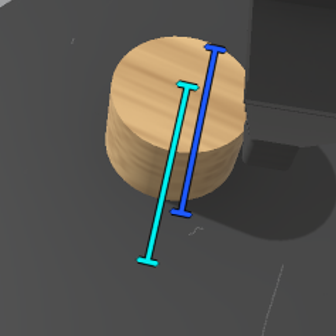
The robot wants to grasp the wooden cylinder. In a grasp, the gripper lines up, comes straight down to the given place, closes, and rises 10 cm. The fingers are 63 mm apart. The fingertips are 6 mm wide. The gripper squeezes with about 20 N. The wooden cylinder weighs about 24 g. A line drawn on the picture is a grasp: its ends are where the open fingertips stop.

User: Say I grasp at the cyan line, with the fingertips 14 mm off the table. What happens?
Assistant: A finger hits the wooden cylinder on the way in.
